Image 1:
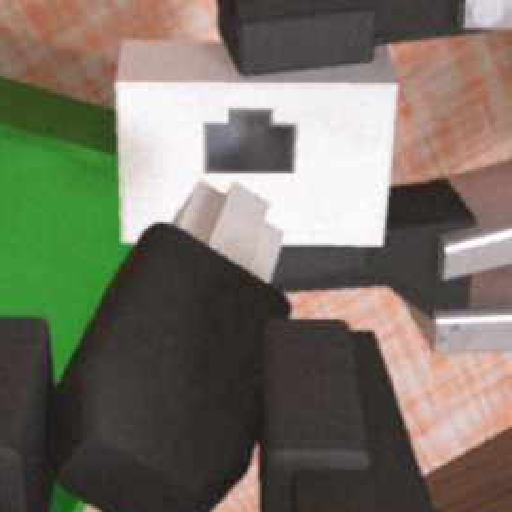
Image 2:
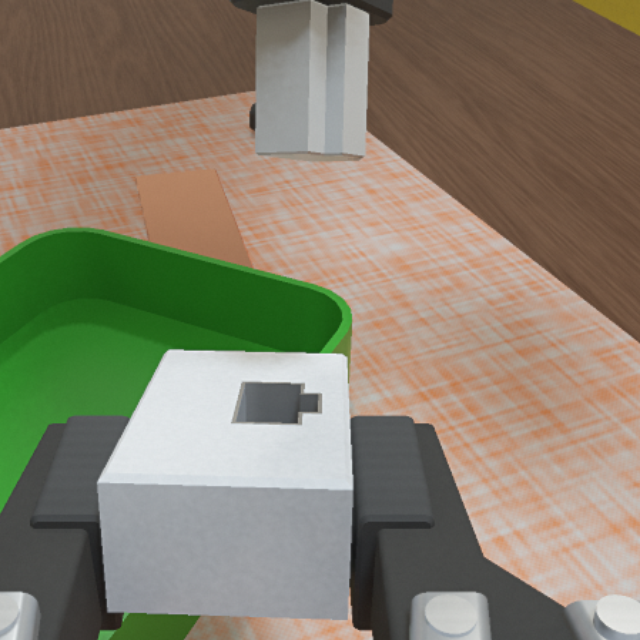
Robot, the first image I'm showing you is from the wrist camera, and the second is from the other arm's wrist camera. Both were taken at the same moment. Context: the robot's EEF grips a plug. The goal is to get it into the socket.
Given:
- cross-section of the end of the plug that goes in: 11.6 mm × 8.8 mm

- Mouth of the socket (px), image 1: (249, 148)
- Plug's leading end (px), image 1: (228, 223)
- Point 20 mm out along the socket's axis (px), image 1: (252, 221)
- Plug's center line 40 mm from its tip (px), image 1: (141, 447)
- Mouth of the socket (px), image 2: (270, 402)
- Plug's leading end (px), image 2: (310, 158)
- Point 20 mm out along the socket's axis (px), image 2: (270, 235)
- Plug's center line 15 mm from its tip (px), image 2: (312, 13)
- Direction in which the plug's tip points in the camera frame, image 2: [-0.02, 0.98, 0.18]
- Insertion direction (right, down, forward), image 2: [-0.01, 0.93, 0.37]
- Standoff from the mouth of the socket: 0.0280 m
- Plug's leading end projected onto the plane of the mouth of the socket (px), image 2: (306, 393)
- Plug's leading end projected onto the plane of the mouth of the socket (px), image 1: (228, 120)
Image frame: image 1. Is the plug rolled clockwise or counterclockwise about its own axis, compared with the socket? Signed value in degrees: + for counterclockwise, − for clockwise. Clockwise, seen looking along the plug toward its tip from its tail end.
-31
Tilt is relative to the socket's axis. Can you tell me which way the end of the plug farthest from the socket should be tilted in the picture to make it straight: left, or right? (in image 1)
Right
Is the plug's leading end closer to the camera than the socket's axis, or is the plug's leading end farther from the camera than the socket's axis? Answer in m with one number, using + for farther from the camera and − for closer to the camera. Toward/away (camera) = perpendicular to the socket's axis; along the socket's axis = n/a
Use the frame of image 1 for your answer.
-0.0043
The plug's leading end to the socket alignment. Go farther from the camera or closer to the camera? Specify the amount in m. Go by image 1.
Farther, 0.0043 m
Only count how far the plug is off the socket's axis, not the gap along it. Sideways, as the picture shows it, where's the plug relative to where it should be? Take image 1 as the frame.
Too far left
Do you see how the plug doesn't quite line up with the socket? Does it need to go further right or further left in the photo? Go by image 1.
It needs to go further right.
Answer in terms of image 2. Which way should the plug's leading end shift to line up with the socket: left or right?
Left
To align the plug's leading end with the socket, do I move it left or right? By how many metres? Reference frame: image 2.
Left, 0.0043 m
